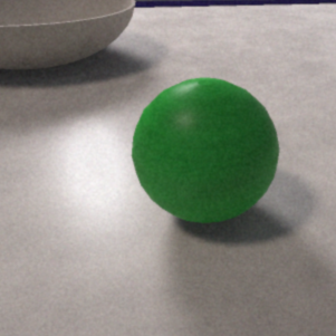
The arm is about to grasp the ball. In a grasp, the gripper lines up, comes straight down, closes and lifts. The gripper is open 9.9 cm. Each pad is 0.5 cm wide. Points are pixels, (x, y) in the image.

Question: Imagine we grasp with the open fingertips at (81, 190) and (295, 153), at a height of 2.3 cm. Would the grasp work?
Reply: Yes
